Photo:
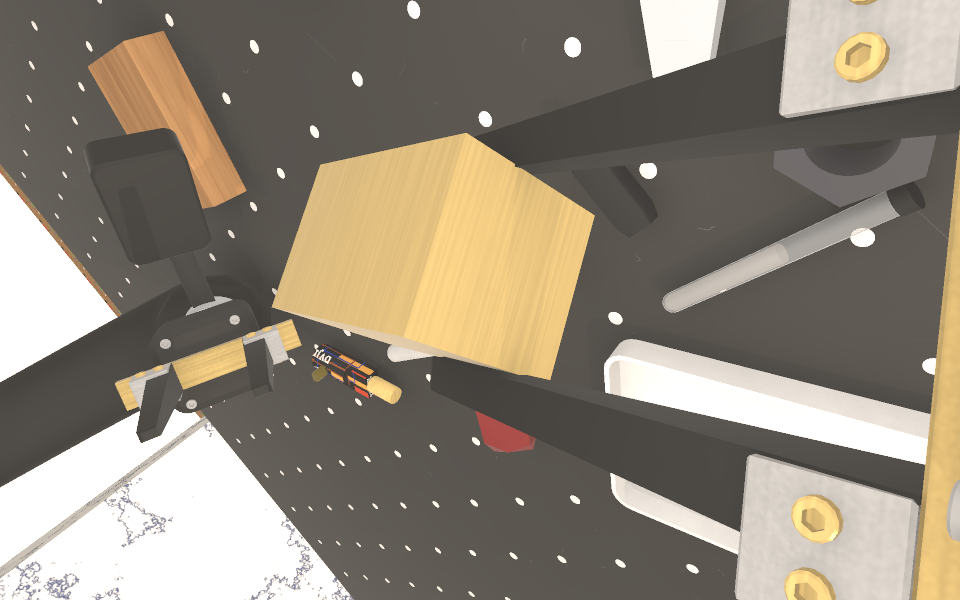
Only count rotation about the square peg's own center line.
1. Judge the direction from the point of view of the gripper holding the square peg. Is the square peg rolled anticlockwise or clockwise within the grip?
clockwise
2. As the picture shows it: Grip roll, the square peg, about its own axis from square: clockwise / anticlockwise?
clockwise
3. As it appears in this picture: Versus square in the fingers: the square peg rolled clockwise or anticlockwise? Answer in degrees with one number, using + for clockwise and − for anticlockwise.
15
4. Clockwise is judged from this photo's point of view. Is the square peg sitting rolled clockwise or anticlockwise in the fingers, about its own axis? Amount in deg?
15 degrees clockwise
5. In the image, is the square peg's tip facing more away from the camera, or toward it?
away
